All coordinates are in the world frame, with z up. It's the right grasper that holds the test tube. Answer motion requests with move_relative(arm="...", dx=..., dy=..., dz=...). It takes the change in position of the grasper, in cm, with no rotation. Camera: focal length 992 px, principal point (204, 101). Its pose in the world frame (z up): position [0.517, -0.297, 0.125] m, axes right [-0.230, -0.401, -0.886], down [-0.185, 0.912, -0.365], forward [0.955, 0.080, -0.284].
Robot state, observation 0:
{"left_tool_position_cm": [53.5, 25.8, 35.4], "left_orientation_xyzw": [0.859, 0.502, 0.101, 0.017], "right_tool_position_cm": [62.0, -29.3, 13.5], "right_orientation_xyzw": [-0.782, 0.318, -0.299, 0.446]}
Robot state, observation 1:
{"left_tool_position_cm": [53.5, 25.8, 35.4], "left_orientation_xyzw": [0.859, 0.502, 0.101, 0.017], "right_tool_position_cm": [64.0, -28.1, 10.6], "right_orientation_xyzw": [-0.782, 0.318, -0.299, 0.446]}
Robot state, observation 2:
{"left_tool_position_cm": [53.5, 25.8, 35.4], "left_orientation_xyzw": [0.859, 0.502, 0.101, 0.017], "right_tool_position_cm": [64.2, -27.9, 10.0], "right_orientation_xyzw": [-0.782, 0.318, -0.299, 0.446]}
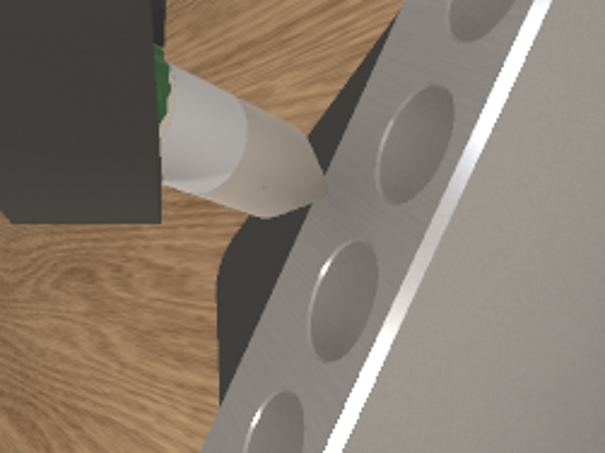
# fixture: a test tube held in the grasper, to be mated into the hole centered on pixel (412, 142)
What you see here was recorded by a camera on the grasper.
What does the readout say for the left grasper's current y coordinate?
25.8

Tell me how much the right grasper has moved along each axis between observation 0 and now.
[2.2, 1.4, -3.5]

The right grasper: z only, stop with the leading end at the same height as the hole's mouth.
move_relative(arm="right", dx=0.0, dy=0.0, dz=-0.2)
